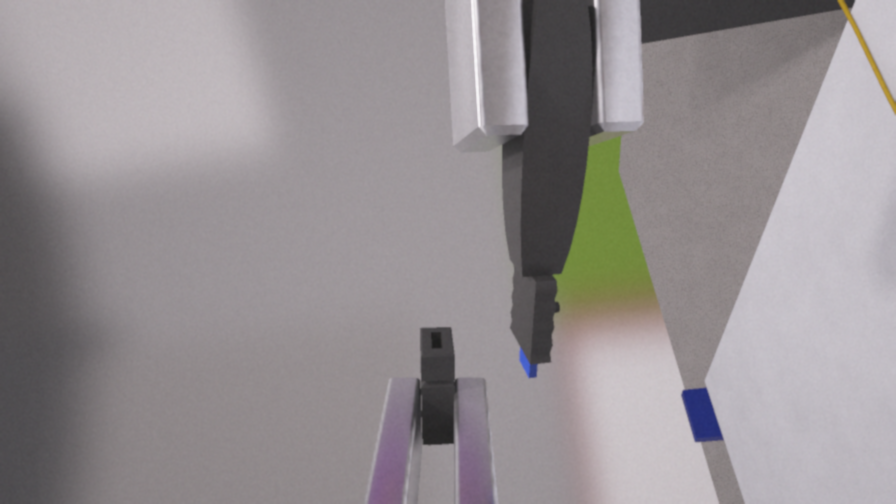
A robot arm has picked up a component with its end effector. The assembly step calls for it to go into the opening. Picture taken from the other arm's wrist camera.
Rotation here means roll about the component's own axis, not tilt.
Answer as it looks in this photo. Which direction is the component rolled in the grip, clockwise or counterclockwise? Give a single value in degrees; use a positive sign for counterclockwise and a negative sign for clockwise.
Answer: 0
